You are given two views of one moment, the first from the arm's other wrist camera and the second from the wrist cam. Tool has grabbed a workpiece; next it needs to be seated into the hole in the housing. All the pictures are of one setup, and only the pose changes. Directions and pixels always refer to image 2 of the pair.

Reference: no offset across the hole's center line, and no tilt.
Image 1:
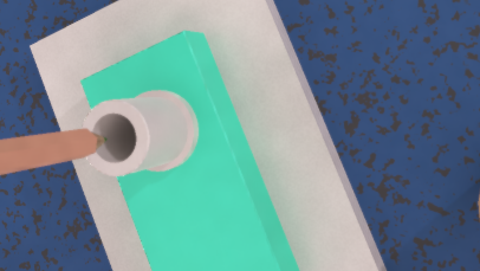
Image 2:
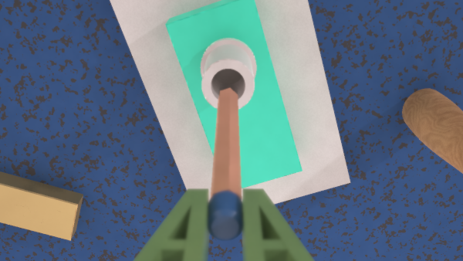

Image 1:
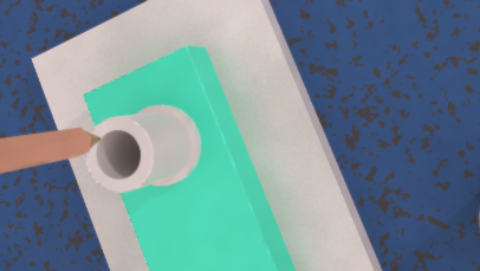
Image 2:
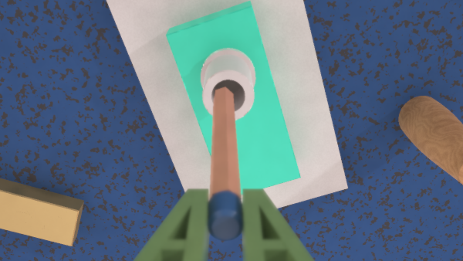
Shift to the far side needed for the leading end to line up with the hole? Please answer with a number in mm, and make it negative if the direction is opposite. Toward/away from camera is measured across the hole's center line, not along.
5.2
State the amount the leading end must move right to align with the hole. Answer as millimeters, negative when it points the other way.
2.1
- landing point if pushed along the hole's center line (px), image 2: (223, 83)
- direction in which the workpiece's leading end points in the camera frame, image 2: [-0.02, -0.48, 0.88]

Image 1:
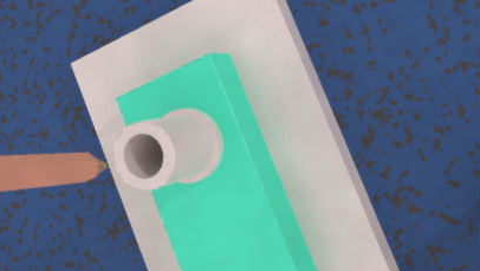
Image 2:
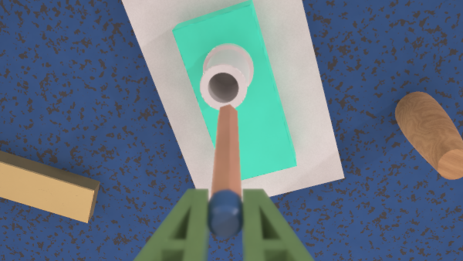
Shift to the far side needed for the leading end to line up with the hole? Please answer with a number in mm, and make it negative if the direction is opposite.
1.6
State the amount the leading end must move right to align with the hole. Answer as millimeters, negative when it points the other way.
-3.9
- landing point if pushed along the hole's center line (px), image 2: (232, 86)
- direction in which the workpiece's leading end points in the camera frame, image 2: [0.00, -0.41, 0.91]

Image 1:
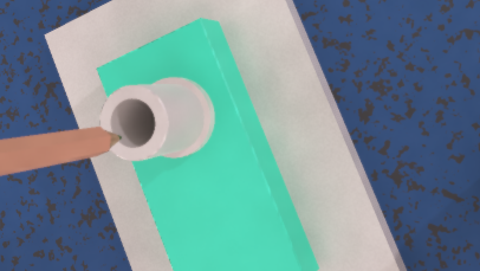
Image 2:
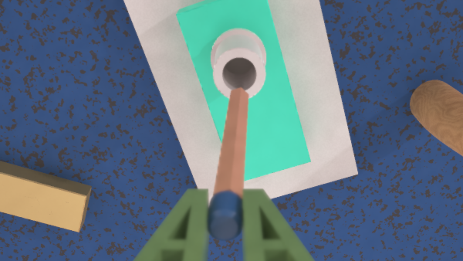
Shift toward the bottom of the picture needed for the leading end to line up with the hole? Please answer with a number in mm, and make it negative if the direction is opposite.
-3.4
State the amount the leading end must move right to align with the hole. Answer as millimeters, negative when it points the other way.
-0.1
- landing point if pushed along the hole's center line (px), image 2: (239, 83)
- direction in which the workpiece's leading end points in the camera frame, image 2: [0.05, -0.48, 0.88]

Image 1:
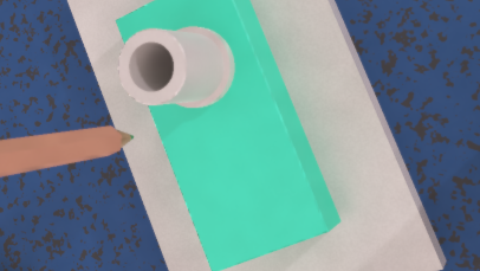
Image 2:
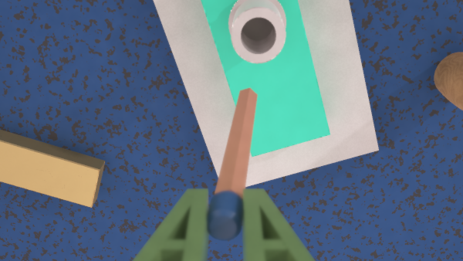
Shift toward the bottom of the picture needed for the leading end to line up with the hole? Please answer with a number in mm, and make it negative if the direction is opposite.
-18.7
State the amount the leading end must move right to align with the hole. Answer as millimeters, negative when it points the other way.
3.3
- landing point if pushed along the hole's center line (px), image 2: (249, 83)
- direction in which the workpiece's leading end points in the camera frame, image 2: [0.08, -0.48, 0.88]

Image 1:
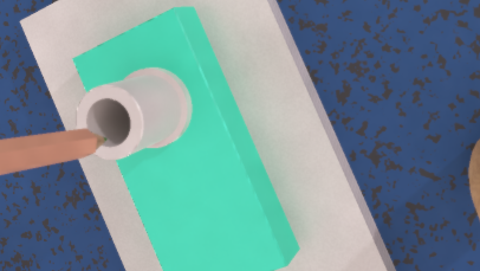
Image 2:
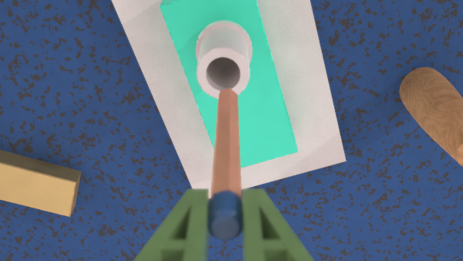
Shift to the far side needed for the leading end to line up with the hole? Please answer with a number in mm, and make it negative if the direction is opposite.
-3.7
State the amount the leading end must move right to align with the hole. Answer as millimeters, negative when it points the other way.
-2.1
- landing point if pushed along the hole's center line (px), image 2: (228, 83)
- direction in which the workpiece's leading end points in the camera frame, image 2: [0.00, -0.48, 0.88]
